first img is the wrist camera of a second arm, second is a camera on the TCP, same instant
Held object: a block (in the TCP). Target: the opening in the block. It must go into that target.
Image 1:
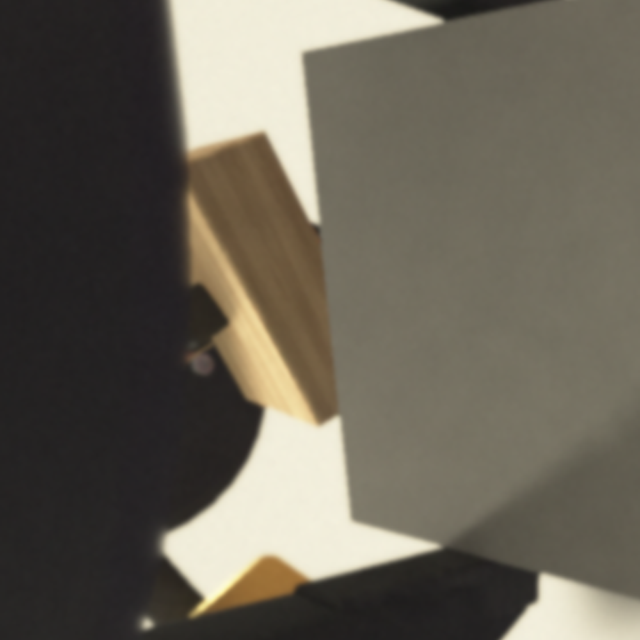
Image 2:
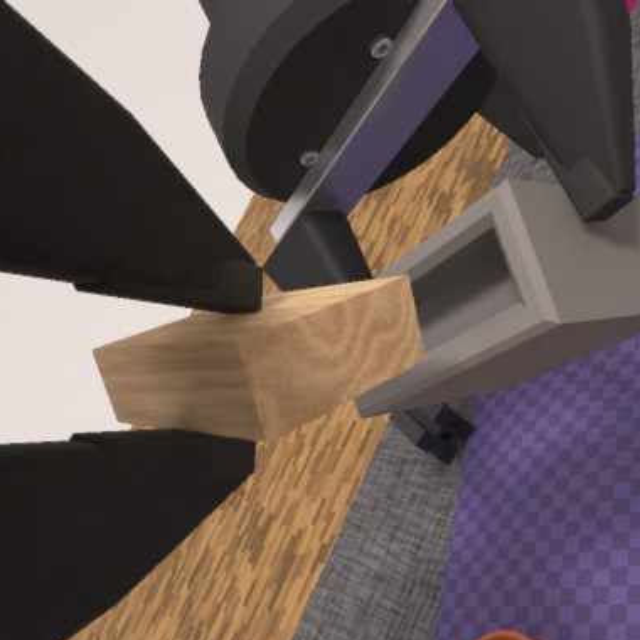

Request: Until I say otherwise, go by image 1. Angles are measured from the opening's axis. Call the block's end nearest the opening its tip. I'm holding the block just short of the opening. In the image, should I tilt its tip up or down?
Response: Up

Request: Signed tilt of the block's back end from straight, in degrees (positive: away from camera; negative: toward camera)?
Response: +14°
